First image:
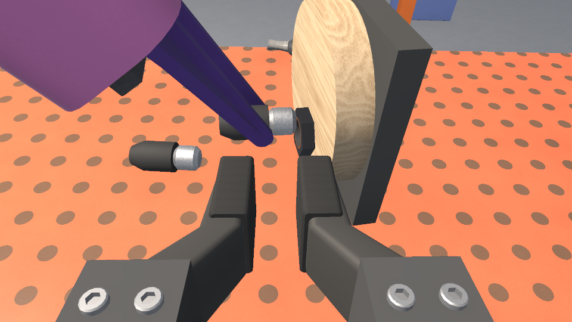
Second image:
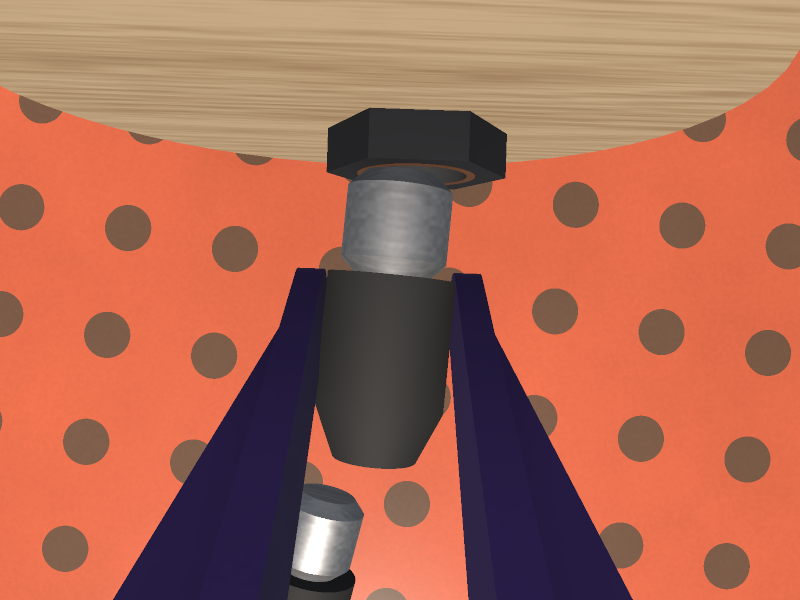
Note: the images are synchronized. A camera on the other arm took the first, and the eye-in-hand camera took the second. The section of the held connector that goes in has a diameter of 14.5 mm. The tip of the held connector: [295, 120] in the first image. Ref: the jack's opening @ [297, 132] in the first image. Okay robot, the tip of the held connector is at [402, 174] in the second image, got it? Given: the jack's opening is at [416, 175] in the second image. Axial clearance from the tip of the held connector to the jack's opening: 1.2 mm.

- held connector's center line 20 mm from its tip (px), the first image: [256, 122]
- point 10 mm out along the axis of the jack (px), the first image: [278, 134]
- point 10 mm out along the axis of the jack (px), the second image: [413, 243]
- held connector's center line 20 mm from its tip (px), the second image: [387, 320]
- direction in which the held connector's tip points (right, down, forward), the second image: [0.10, -1.00, 0.01]
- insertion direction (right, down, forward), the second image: [0.03, -1.00, 0.00]
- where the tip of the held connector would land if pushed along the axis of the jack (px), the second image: [402, 165]
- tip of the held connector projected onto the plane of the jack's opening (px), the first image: [297, 120]

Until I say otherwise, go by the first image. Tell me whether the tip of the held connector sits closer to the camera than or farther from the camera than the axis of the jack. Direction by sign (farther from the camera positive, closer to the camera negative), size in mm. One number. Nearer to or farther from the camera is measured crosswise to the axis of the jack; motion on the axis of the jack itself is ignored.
-3

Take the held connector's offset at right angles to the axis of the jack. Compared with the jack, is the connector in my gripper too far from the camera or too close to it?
It's too close to the camera.

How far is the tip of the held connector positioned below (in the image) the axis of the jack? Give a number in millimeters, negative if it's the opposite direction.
-6

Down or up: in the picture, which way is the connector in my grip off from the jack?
up

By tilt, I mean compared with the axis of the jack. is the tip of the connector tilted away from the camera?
no

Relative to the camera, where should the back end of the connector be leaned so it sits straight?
Toward the camera

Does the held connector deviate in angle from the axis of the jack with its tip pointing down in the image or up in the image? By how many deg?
3 degrees down

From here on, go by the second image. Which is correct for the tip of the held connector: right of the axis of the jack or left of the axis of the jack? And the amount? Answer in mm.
2 mm left

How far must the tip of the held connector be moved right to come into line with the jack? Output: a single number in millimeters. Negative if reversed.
2
